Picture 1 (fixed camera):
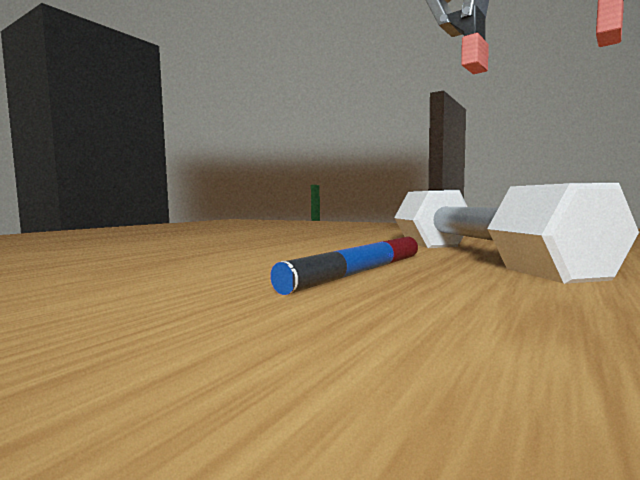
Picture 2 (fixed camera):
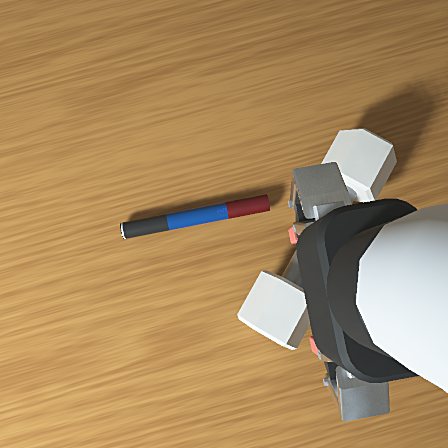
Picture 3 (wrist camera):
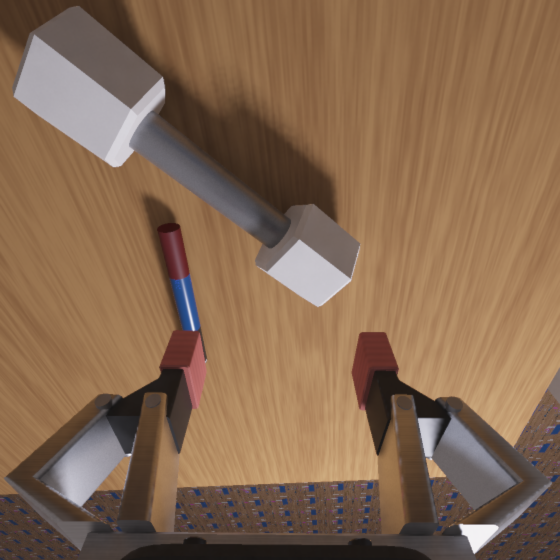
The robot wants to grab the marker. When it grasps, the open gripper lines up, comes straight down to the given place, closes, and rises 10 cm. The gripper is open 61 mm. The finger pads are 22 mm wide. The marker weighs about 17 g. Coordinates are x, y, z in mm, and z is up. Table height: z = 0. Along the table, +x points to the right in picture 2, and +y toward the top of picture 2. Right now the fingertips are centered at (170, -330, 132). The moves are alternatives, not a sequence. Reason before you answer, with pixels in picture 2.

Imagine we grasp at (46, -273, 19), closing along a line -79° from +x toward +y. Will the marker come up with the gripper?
Open fingertips: (149, 191) and (161, 256)
Their height above the table: 19 mm
Way in: clear.
Between the pads: nothing. They close 3 mm short of it.
Answer: No.

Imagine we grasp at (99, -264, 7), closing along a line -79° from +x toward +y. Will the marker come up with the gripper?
Open fingertips: (207, 184) and (219, 247)
Their height above the table: 7 mm
Way in: clear.
The fingers overlap it by 9 mm from their tips.
Width at the pads: 15 mm
Once gripped, the pads press on it head-on.
Weight: about 17 g
Center of mass: (195, 216), 17 mm horizontally from the middle of where it's gripped
The pads can hold that.
Answer: Yes.

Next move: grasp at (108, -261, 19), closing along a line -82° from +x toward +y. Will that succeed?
Open fingertips: (218, 178) and (228, 242)
Their height above the table: 19 mm
Way in: clear.
Between the pads: nothing. They close 3 mm short of it.
Answer: No

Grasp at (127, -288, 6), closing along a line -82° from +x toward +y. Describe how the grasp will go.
Open fingertips: (237, 208) and (247, 272)
Their height above the table: 6 mm
Way in: a finger hits the dumbbell at (265, 280).
Answer: A finger hits the dumbbell on the way in.

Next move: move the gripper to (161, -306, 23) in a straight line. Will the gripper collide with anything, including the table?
Path of the gripper's tip: (318, 286) to (281, 258)
Height above the table: 132 mm to 23 mm
After 82 mm, a finger hits the dumbbell at (282, 305).
Answer: Yes

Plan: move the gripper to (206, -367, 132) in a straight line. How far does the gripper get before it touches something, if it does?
Path of the gripper's tip: (318, 286) to (374, 344)
Height above the table: 132 mm to 132 mm
Nothing is in the way.
Answer: All the way
